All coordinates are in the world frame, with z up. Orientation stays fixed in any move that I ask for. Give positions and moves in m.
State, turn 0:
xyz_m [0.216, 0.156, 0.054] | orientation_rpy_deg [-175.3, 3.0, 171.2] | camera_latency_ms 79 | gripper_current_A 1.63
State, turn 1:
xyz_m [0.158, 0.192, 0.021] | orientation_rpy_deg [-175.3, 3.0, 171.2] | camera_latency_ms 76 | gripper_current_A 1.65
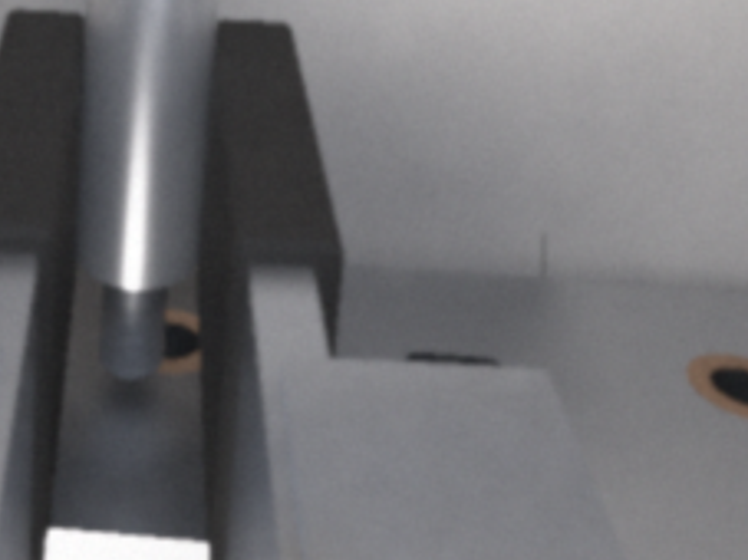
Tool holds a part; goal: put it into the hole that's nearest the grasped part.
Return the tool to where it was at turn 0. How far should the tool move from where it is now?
[0.058, -0.036, 0.033]
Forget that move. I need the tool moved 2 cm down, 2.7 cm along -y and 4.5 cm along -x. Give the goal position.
[0.113, 0.165, 0.001]
